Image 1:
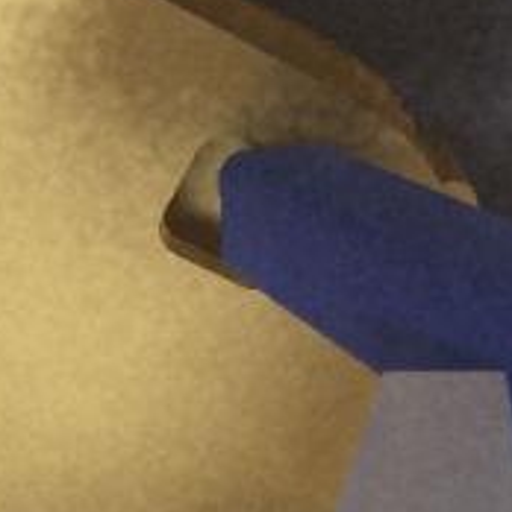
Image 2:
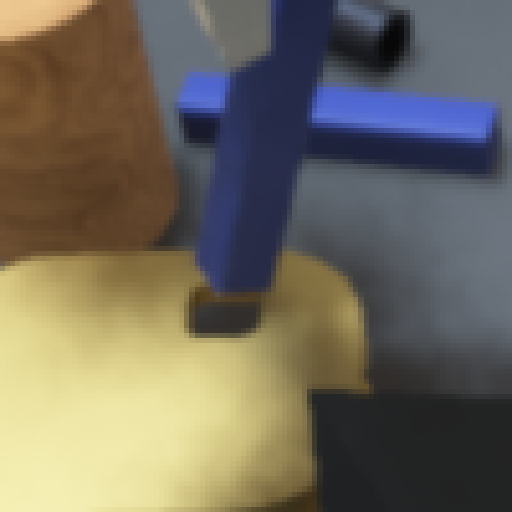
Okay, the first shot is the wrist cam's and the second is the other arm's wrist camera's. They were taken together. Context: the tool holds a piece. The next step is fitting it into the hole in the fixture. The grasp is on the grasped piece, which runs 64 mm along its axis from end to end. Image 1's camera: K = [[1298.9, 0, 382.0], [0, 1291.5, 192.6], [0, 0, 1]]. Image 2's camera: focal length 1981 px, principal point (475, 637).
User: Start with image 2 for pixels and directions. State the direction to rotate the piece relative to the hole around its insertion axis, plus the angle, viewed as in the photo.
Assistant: clockwise, 30°
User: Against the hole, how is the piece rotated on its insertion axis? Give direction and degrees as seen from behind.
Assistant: Anticlockwise 30°
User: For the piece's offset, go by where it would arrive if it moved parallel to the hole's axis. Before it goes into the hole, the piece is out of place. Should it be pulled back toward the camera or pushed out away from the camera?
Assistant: Pulled back
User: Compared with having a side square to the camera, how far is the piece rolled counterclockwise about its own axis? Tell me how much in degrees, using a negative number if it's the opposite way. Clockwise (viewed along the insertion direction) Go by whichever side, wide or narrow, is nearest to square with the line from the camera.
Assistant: 32
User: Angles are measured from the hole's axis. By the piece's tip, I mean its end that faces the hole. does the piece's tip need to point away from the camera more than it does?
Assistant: yes
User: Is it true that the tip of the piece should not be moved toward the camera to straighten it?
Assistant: Yes
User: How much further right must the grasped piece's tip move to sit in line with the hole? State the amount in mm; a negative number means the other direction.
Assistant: -2.8
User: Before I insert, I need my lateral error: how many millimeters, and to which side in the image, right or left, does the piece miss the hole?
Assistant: 2.8 mm, right
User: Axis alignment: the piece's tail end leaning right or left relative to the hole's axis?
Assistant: right
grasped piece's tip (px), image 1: (278, 207)
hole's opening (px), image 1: (240, 214)
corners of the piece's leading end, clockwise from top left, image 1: (216, 153), (334, 139), (337, 258), (222, 276)
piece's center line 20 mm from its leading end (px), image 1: (380, 263)
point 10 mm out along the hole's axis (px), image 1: (238, 249)
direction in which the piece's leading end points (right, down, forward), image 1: [-0.46, -0.21, 0.86]
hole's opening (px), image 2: (224, 309)
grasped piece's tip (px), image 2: (233, 275)
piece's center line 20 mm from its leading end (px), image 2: (254, 172)
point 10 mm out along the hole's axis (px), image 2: (214, 268)
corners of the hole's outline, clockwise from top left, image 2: (190, 284), (263, 281), (258, 336), (184, 339)
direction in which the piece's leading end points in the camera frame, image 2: [-0.25, 0.72, 0.64]
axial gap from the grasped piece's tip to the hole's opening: 4.6 mm
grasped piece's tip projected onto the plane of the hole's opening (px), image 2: (237, 294)
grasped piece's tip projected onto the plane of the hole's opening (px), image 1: (278, 192)
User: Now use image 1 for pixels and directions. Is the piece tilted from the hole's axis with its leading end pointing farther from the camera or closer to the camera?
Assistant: farther
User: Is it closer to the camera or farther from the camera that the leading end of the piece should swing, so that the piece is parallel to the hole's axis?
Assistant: closer
